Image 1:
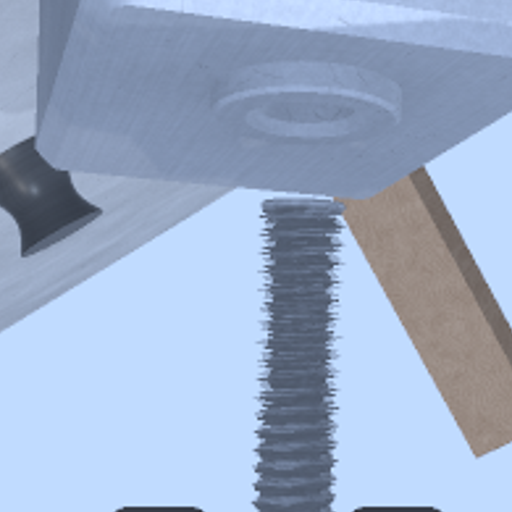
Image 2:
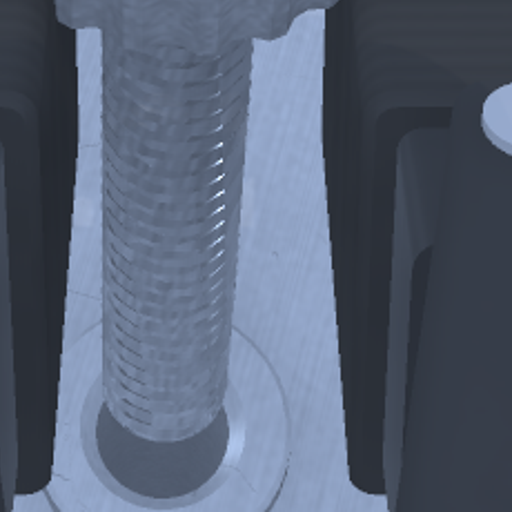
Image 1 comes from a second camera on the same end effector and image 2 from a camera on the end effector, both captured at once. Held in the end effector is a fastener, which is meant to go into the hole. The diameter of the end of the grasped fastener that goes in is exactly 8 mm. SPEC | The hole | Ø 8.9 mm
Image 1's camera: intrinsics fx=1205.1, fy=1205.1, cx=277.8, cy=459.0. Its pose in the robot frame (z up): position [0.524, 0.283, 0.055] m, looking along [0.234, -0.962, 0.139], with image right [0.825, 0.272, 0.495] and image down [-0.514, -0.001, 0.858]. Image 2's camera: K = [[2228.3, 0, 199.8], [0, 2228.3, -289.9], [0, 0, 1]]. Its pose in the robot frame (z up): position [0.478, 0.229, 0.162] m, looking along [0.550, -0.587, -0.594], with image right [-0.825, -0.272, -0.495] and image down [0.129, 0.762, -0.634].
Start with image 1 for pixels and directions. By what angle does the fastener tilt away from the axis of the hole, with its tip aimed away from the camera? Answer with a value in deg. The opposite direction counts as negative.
-7

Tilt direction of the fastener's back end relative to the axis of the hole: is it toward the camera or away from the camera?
away
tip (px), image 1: (303, 202)
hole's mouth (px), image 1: (305, 120)
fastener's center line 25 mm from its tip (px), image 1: (294, 477)
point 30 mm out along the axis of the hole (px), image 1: (295, 452)
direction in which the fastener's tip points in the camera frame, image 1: [0.03, -0.99, -0.11]
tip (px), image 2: (164, 387)
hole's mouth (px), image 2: (162, 425)
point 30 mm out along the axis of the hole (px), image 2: (172, 237)
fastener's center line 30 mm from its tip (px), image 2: (174, 118)
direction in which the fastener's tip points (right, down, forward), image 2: [-0.03, 0.70, 0.72]
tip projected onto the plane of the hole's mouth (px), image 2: (162, 427)
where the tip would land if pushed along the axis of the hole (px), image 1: (305, 120)
